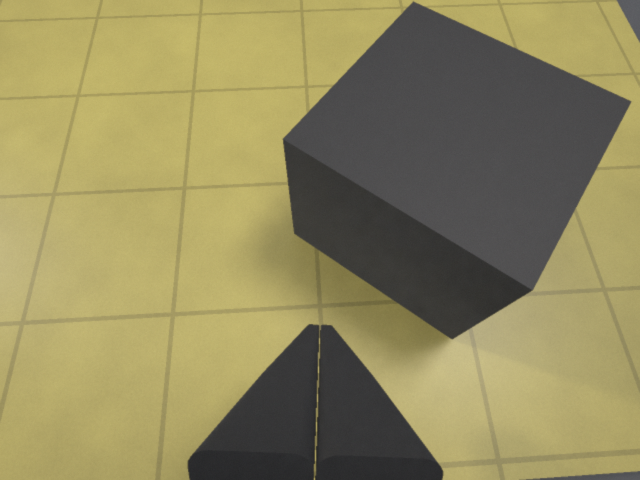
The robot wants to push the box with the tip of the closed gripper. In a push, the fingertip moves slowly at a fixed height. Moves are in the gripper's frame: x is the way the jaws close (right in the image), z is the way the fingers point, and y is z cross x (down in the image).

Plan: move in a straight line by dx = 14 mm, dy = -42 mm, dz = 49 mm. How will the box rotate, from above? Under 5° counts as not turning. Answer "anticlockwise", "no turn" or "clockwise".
clockwise
